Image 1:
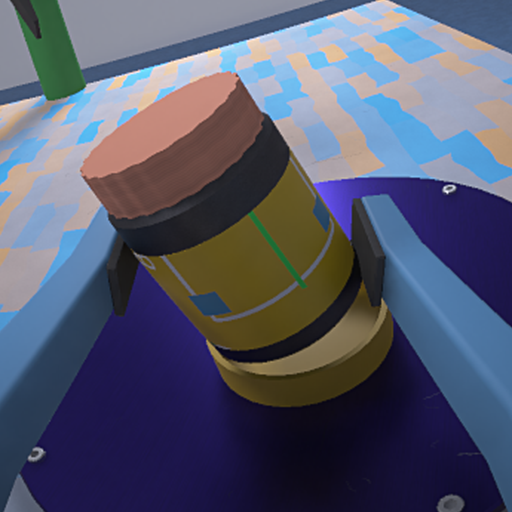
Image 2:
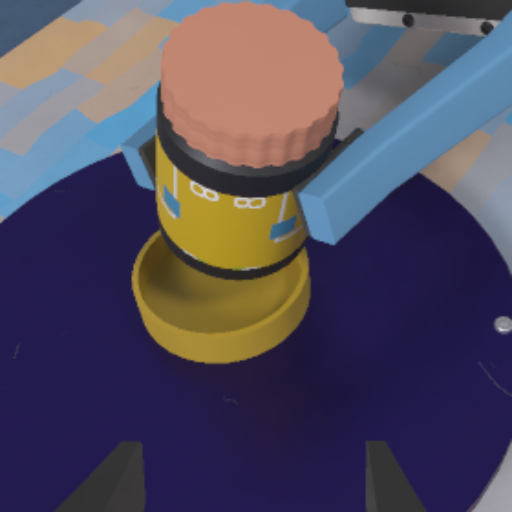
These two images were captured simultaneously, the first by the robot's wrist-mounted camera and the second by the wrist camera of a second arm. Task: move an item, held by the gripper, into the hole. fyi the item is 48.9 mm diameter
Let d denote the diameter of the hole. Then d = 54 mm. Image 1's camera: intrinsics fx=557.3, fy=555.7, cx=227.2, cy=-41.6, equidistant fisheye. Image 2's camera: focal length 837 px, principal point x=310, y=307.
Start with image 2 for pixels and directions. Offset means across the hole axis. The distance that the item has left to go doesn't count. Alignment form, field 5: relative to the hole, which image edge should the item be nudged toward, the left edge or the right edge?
Left edge
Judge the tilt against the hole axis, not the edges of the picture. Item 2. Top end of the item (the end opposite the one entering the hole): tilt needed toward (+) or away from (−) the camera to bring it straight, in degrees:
-11°
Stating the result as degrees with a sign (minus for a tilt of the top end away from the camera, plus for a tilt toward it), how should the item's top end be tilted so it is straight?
-11°
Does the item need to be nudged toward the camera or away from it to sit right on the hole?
Toward it
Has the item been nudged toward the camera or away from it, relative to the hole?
Away from it
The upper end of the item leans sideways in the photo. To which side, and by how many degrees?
Right, 10°
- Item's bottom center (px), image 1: x=287, y=301
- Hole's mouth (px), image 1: x=295, y=313
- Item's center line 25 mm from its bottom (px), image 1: x=242, y=243
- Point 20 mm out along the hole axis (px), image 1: x=279, y=266
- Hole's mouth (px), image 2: x=220, y=267
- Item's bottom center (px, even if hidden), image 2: x=234, y=218
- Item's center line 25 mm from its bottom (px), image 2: x=240, y=169
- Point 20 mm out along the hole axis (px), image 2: x=211, y=224
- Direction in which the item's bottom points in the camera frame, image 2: [-0.15, 0.49, 0.86]
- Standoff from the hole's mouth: 14 mm
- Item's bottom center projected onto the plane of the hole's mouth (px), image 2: x=239, y=248
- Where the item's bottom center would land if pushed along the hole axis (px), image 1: x=298, y=333
